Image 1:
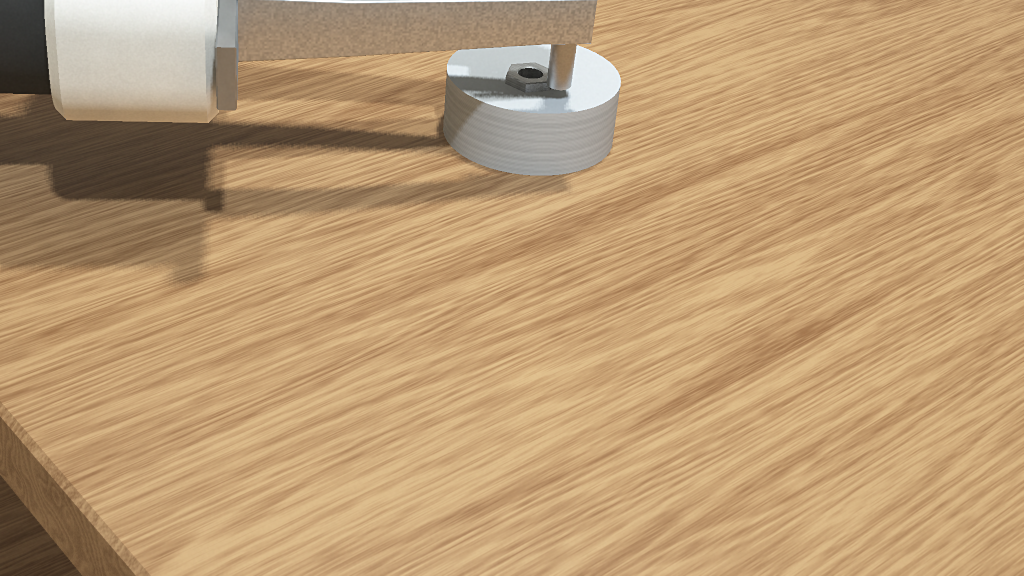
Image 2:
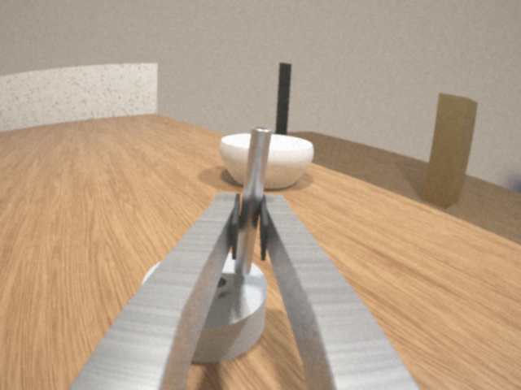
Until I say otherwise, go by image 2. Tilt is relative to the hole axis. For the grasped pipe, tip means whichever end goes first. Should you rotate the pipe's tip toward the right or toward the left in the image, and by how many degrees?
Toward the right, 5°
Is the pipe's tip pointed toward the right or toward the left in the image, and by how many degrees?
Toward the left, 5°
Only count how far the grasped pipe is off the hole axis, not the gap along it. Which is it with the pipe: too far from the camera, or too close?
Too far from the camera, 7.4 mm.
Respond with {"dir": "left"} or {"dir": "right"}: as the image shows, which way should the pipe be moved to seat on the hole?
{"dir": "left"}
